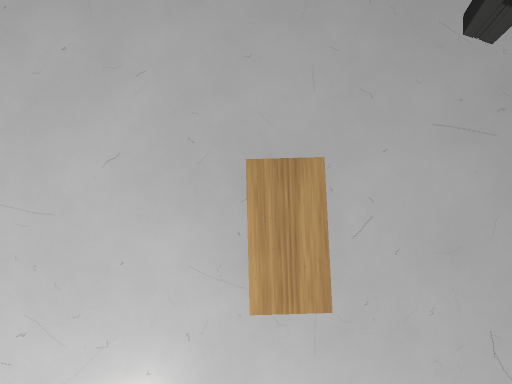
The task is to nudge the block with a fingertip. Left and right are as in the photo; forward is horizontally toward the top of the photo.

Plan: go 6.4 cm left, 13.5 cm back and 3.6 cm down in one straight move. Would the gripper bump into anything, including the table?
Yes
